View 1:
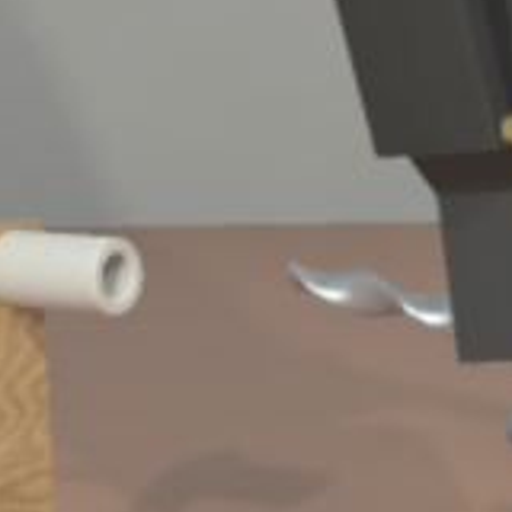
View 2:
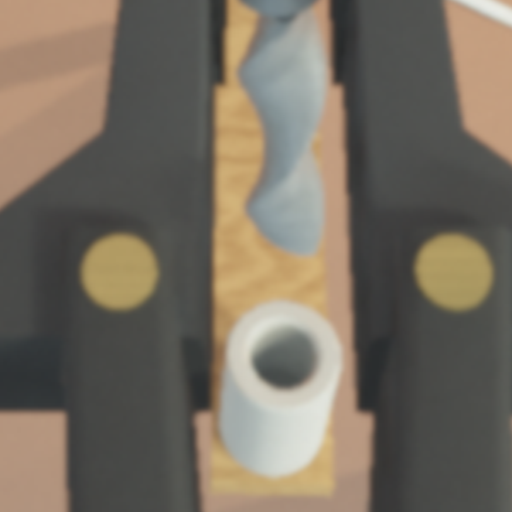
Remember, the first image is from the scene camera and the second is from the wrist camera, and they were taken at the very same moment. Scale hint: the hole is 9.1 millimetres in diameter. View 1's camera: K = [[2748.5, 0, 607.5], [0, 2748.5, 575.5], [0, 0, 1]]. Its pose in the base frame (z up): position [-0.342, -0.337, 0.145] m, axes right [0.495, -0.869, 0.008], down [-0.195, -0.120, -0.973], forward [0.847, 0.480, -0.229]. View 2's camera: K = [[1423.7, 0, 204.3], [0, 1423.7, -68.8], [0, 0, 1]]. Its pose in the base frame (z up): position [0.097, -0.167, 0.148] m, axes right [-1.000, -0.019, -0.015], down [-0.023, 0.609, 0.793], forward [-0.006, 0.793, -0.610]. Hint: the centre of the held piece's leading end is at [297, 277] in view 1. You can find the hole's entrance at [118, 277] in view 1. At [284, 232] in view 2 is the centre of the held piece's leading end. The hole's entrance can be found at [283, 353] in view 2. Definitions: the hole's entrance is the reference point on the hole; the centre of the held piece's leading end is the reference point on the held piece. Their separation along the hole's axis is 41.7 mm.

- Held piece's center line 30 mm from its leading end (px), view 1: [432, 309]
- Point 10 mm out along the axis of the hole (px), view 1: [158, 280]
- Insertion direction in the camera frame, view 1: [-0.87, -0.12, 0.48]
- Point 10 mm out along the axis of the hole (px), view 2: [288, 324]
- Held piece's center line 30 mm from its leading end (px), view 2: [280, 50]
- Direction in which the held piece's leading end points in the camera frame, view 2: [0.05, 0.72, 0.70]
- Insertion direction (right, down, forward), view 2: [-0.02, 0.61, 0.79]
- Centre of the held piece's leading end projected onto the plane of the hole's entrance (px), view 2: [263, 372]
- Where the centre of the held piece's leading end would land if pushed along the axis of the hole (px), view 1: [126, 262]
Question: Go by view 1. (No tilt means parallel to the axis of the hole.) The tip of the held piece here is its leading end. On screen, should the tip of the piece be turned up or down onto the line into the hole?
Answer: down
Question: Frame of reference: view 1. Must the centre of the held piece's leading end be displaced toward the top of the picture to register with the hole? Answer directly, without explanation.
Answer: No
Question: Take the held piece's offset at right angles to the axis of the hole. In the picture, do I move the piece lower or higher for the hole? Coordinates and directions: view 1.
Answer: Move it lower in the picture.
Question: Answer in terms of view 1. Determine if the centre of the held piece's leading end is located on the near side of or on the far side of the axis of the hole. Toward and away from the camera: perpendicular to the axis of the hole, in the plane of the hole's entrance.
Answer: Far side
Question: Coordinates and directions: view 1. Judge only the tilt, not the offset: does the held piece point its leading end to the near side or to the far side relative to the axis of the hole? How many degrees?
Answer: Near side, 5.3°
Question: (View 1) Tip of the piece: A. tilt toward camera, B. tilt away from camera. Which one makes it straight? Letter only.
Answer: B
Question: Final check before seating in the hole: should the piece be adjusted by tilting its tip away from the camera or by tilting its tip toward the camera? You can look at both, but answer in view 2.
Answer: It should be adjusted by tilting its tip 7.4° away from the camera.
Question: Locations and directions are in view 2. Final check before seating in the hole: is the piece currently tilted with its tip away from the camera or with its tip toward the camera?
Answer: It is tilted with its tip 7.4° toward the camera.
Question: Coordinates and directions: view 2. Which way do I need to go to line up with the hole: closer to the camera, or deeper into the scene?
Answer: Deeper into the scene.
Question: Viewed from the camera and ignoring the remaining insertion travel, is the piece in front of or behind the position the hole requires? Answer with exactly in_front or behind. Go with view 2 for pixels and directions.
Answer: in_front
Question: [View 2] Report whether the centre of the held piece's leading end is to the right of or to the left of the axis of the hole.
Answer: Left
